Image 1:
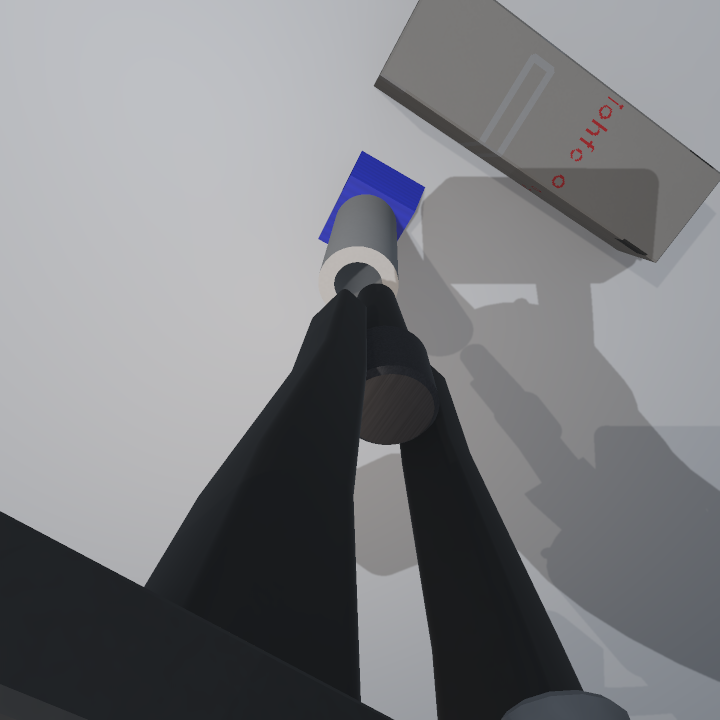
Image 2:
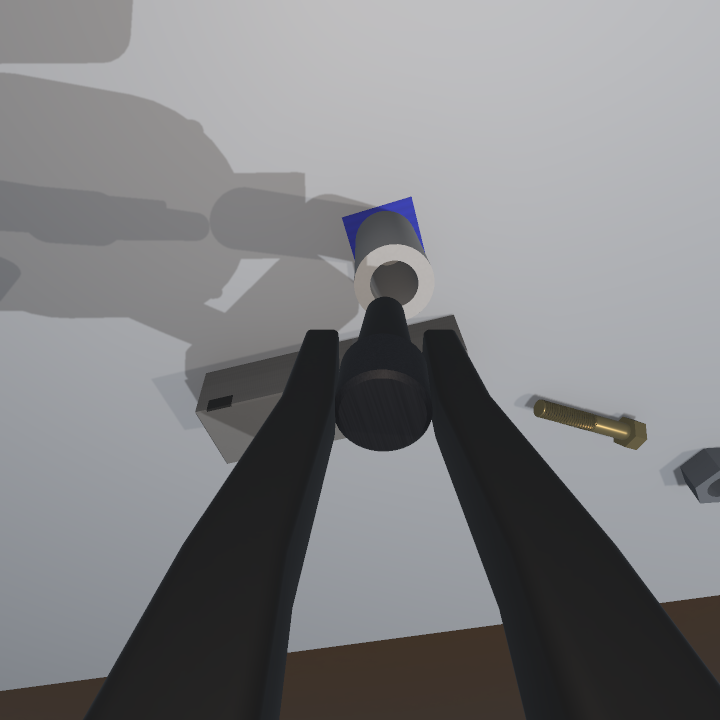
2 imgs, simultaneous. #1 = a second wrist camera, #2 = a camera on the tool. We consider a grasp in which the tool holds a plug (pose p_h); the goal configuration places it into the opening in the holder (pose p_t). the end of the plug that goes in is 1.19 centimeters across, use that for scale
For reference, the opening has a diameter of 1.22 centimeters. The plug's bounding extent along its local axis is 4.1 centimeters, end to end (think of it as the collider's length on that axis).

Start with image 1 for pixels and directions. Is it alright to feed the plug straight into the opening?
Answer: Not yet. Swing the plug's back end 4° left, pivoting on its tip. Shift the plug 5 mm left and 1 mm to the far side. Then push it straight in.
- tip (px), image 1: (376, 301)
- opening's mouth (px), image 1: (358, 284)
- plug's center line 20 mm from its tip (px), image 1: (381, 345)
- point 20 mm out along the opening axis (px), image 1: (353, 322)
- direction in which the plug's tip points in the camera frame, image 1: [-0.03, -0.54, 0.84]
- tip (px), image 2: (384, 314)
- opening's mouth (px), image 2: (394, 284)
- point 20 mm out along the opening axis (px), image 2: (399, 312)
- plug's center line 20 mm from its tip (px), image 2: (383, 355)
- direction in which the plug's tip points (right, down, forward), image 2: [0.05, -0.49, 0.87]
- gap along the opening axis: 11 mm
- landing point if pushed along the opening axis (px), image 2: (383, 299)
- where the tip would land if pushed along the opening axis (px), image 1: (377, 282)
